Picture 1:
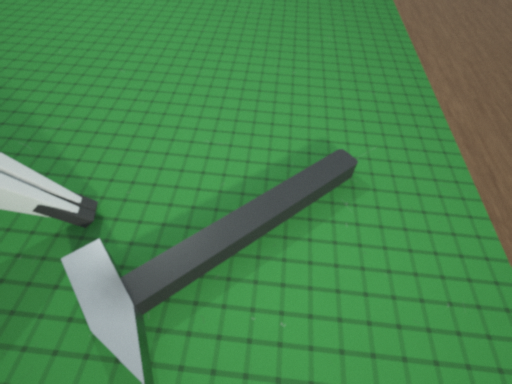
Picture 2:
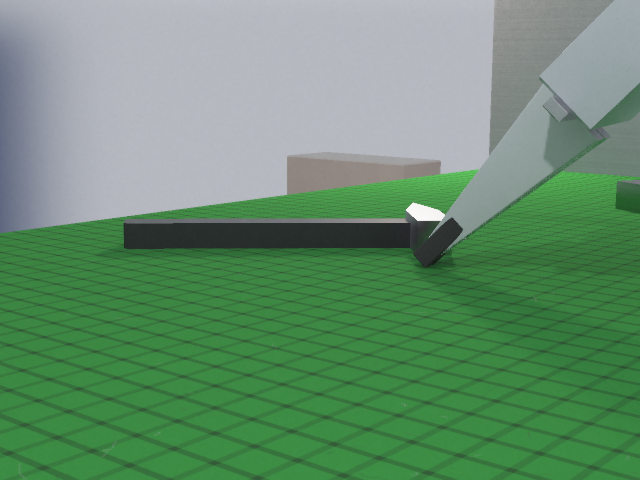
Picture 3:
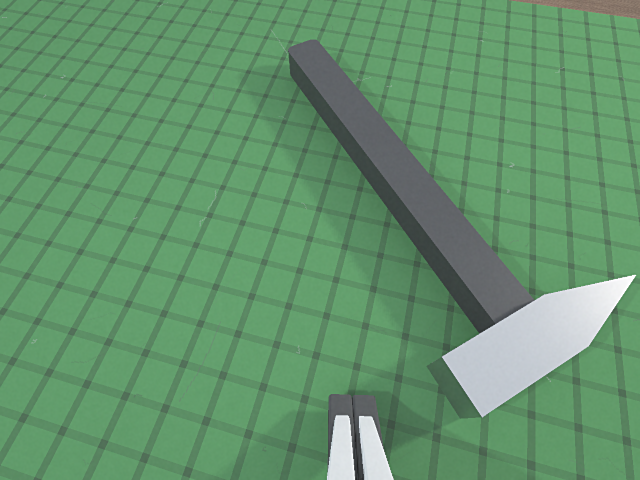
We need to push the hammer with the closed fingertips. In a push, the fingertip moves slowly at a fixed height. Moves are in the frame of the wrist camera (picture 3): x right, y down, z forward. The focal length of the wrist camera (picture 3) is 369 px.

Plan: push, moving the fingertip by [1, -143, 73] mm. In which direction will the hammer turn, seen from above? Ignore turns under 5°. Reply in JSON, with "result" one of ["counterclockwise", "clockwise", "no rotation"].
{"result": "clockwise"}

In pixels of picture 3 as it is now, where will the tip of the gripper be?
[341, 85]

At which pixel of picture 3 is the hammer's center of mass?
[500, 315]

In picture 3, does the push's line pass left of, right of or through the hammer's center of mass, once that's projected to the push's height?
Left of it
